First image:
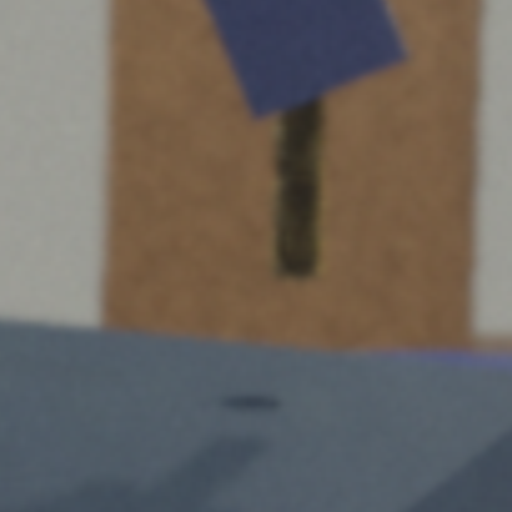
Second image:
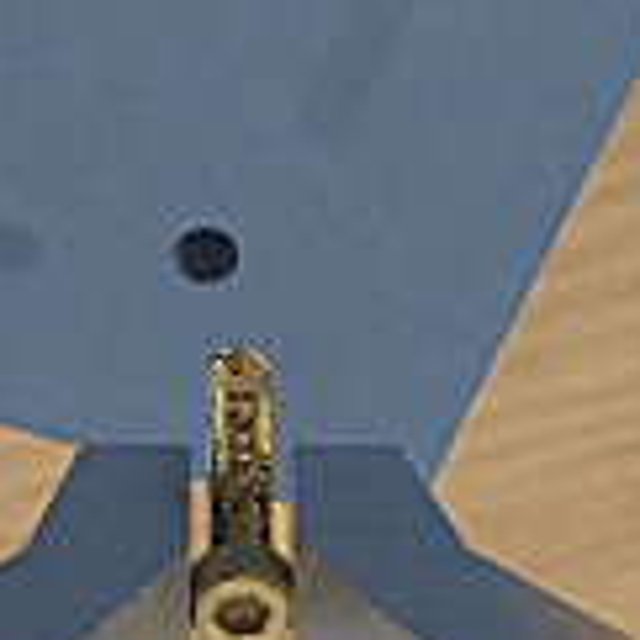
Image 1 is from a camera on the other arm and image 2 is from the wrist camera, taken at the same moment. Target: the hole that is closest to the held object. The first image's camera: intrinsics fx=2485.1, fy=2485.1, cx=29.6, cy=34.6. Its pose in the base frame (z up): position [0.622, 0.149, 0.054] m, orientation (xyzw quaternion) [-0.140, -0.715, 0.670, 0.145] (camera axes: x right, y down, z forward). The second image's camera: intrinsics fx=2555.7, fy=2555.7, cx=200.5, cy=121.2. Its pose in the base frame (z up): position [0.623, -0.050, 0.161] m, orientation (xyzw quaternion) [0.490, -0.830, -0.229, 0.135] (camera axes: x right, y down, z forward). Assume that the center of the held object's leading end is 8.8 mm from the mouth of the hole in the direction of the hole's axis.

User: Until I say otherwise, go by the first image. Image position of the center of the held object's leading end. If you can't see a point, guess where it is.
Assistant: [295, 275]

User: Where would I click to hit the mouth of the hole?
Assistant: [249, 402]

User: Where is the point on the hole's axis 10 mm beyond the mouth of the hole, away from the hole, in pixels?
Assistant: [253, 261]

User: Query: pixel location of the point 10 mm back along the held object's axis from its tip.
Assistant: [299, 135]

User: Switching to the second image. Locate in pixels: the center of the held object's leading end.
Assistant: [237, 370]

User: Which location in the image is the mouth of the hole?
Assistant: [205, 256]

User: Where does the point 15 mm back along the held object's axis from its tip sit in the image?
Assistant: [240, 518]

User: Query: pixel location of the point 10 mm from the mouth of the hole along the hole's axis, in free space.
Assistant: [206, 343]

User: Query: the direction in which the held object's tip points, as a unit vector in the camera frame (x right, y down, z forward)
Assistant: [0.00, -0.51, 0.86]

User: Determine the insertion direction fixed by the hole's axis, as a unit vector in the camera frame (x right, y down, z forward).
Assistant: [0.00, -0.51, 0.86]

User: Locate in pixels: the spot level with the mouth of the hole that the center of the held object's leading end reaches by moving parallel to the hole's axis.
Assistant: [235, 293]

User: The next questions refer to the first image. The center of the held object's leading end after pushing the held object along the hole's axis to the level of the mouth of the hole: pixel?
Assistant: [292, 398]

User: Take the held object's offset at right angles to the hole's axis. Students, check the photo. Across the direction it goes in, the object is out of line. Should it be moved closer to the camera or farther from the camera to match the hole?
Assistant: Closer

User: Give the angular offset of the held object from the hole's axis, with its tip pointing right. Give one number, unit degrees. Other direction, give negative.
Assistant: 0

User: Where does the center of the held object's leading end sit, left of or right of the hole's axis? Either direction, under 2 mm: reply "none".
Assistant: Right
